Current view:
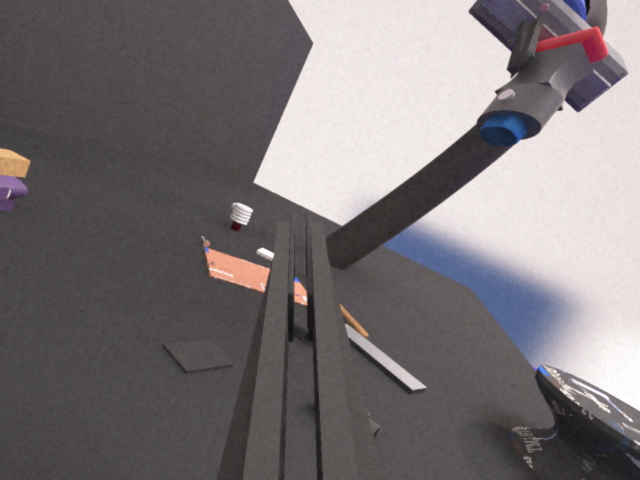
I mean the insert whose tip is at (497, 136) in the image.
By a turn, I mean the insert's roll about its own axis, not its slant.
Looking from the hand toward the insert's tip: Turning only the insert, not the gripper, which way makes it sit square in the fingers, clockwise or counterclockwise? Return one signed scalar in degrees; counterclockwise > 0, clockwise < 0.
-23
